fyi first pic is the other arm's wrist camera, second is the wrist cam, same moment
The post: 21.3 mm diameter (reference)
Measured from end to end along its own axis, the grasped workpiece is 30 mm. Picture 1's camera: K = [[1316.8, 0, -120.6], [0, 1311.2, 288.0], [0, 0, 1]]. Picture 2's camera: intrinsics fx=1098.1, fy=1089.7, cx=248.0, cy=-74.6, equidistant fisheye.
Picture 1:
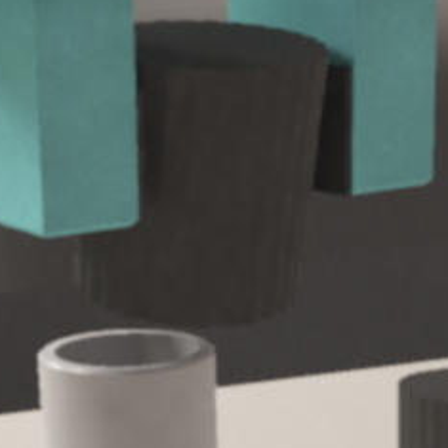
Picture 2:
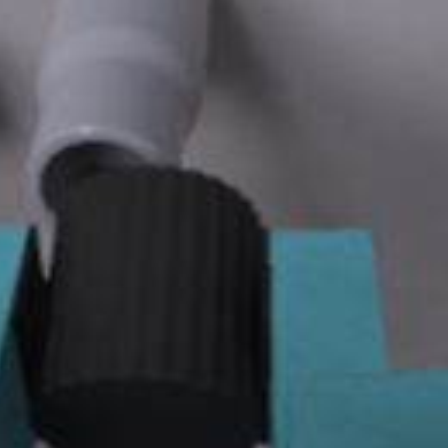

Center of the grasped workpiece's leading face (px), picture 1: [183, 283]
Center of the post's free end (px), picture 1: [125, 348]
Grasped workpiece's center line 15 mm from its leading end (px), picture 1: [194, 167]
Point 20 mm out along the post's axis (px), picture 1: [117, 187]
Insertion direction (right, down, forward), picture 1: [0.08, 0.98, 0.18]
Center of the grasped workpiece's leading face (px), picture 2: [159, 228]
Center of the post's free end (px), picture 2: [101, 190]
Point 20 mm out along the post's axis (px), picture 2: [84, 290]
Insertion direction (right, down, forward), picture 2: [0.00, -0.42, 0.91]
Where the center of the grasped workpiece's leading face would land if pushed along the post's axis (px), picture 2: [162, 195]
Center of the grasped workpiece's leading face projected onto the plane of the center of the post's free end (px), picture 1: [186, 339]

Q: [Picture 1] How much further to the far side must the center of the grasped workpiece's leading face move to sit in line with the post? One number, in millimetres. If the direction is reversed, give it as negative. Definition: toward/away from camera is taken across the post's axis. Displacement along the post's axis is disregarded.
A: -3.9

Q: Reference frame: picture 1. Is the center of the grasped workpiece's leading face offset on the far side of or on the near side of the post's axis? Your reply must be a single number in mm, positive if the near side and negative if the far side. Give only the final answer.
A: -3.9

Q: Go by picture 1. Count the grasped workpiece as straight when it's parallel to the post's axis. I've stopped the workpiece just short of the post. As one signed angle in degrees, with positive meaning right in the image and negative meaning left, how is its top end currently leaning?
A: 6.4°

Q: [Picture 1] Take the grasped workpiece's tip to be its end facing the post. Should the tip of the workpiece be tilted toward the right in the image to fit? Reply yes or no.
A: yes

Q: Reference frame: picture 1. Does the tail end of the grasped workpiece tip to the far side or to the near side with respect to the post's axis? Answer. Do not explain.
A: Near side

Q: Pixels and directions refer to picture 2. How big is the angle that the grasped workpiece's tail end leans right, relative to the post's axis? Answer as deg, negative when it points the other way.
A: +1.9

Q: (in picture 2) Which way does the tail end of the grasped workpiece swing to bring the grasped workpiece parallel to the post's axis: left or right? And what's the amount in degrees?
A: Left, 1.9°
